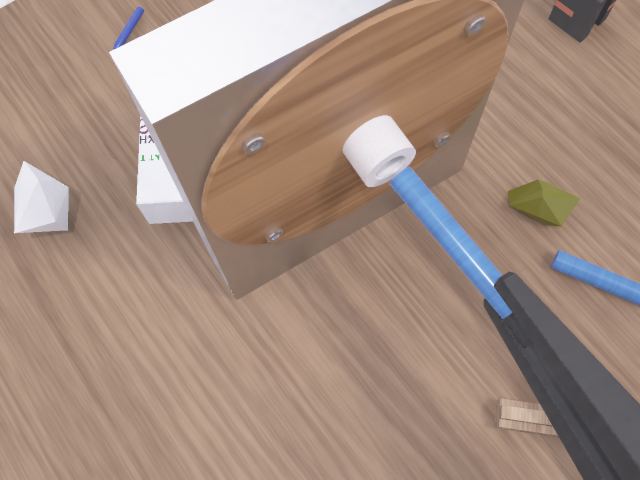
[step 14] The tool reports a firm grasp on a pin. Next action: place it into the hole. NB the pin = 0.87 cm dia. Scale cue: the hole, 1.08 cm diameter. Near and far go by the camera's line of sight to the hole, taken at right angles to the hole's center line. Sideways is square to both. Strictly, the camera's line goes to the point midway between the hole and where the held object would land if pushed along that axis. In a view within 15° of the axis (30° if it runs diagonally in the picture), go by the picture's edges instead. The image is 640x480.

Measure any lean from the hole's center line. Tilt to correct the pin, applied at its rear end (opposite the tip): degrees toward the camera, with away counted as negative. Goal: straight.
8.0°
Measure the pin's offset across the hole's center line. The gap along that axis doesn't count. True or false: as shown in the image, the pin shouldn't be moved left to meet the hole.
False
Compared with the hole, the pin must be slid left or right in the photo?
Left
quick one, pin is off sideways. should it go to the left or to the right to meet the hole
to the left
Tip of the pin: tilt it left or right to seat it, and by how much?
Right by 4.0°
